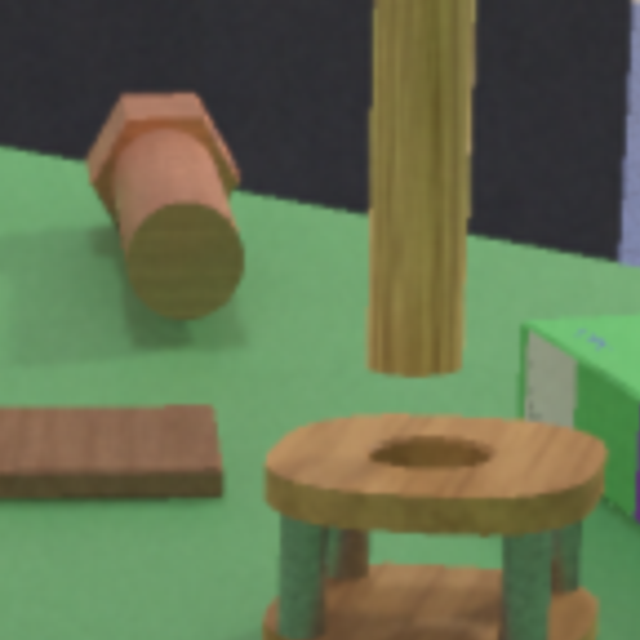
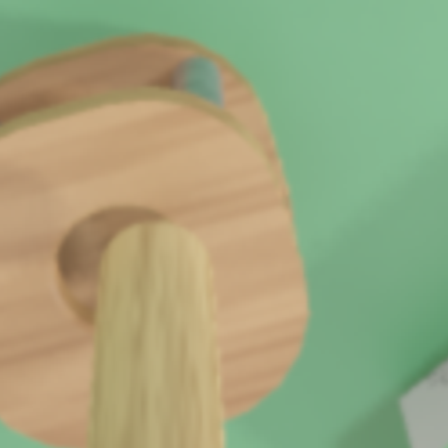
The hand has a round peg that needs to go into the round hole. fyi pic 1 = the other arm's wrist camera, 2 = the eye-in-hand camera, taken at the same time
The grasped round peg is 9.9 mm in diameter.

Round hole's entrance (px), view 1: (430, 452)
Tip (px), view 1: (414, 366)
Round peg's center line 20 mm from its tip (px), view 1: (420, 171)
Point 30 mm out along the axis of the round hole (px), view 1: (438, 158)
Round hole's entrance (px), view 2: (122, 272)
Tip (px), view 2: (156, 273)
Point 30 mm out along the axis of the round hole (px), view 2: (114, 440)
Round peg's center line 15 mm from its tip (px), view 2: (155, 354)
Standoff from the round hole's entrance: 8.0 mm
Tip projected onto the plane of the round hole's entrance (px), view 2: (156, 236)
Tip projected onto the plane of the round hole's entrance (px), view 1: (412, 441)
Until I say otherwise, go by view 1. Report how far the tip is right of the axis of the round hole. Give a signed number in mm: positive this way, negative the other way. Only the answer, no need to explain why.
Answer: -1.9
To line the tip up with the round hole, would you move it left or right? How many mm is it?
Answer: 1.9 mm right
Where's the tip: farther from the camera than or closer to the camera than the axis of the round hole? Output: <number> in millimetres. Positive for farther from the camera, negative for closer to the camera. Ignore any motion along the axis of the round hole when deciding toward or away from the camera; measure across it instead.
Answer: 4.4
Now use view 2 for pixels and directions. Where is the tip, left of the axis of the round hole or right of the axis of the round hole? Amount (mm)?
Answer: 3.0 mm right
